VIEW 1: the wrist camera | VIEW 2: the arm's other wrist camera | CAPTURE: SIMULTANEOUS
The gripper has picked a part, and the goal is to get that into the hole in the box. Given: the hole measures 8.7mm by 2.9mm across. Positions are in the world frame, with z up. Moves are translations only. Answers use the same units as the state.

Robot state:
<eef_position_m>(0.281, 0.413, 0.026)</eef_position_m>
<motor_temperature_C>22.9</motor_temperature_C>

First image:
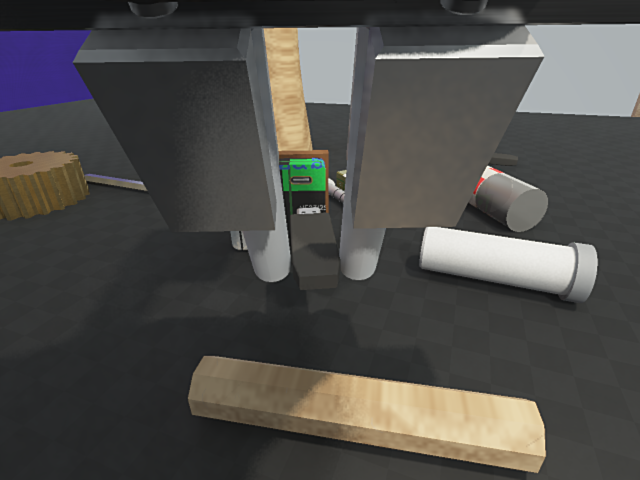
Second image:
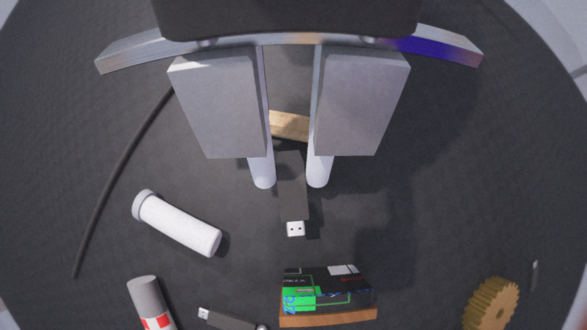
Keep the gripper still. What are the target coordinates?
(0.281, 0.413, 0.026)
